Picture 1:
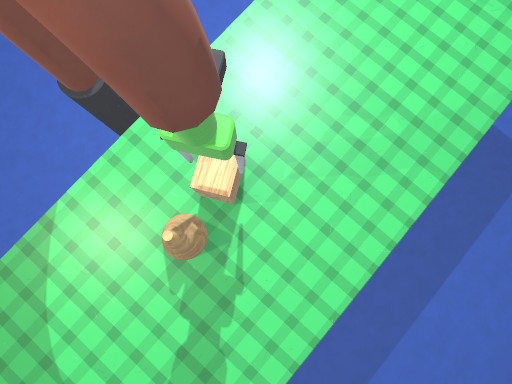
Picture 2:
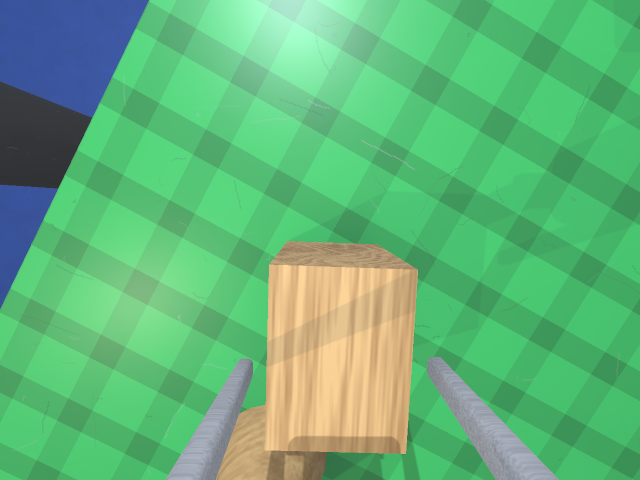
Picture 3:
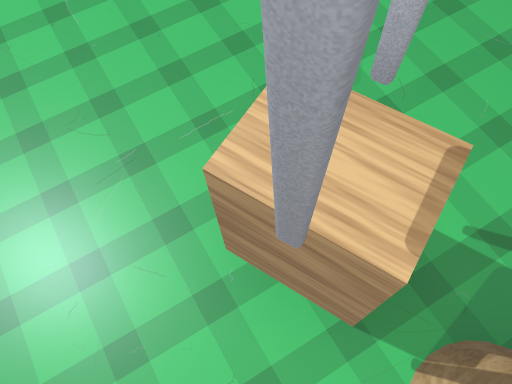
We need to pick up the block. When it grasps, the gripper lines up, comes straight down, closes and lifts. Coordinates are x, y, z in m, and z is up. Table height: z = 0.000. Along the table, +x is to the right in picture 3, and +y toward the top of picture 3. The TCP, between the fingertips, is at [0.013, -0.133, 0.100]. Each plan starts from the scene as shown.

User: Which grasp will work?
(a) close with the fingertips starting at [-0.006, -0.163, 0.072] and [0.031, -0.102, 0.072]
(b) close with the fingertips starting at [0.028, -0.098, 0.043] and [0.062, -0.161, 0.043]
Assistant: (a)
